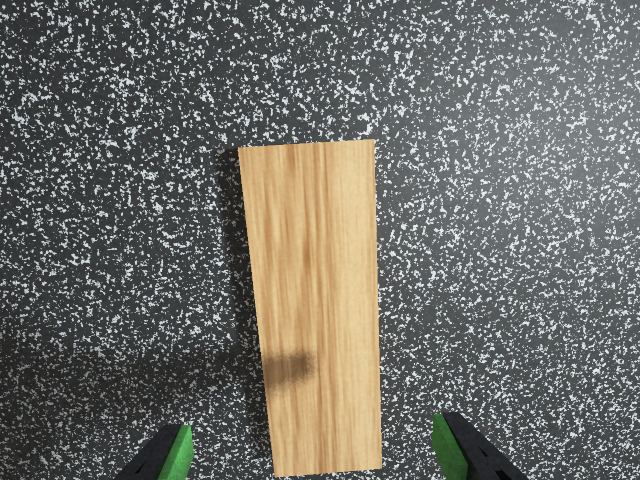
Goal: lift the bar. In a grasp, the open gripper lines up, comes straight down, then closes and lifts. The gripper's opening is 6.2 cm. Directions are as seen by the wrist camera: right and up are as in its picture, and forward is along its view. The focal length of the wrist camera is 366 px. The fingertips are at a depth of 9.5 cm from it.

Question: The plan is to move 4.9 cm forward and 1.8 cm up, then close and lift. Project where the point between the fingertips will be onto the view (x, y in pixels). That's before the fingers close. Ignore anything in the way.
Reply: (316, 321)

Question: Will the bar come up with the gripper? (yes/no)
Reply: yes
